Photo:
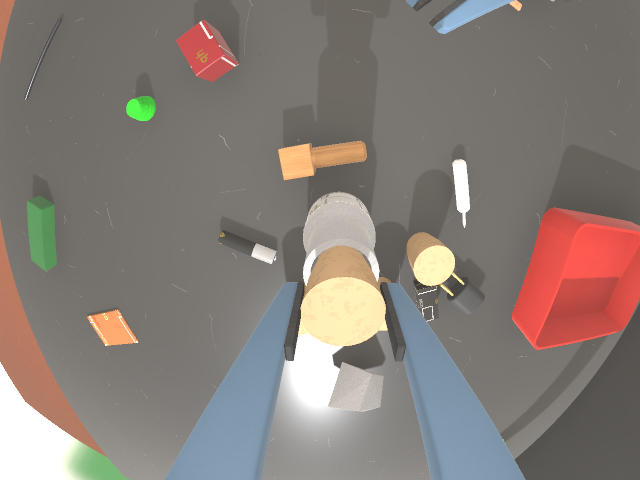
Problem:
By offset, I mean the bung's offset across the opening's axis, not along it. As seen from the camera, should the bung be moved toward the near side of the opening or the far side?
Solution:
far
